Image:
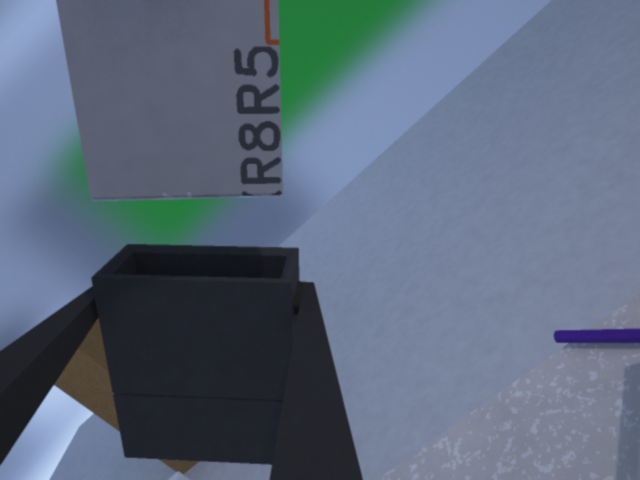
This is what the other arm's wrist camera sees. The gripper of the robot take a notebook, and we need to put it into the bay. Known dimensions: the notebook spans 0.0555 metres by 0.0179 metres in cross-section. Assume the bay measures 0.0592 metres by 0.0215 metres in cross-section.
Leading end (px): [192, 191]
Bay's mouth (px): [201, 260]
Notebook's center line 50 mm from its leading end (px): [176, 14]
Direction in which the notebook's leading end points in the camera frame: [0.00, 0.93, 0.38]
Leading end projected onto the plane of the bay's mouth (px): [201, 277]
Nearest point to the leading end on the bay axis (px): [194, 180]
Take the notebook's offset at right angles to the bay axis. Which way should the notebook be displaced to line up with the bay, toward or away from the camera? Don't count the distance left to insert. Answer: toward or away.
away
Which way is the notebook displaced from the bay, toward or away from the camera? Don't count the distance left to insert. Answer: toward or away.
toward
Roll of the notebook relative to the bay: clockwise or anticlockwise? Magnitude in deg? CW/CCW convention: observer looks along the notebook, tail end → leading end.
Anticlockwise, 8.0°
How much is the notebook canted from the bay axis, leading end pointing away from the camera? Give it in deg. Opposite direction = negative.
0.0
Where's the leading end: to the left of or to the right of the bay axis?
Left
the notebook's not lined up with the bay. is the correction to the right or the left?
to the right
